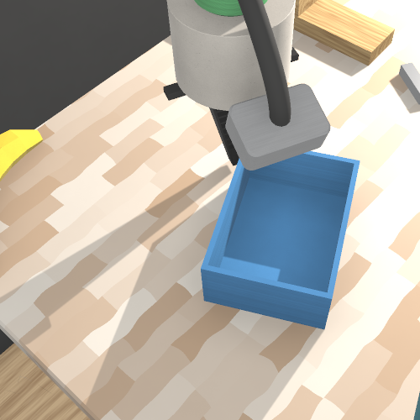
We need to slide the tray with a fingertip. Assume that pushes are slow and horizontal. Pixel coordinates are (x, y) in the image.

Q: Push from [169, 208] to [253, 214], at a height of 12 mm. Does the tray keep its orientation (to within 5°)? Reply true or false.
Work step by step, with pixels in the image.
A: In the image, it goes mostly right.
The center of mass is at [283, 233]. Projected to the push's height, it's at [282, 237].
The push's line passes above the center of mass.
Pushing right, above the center of mass, turns it clockwise.
Answer: false
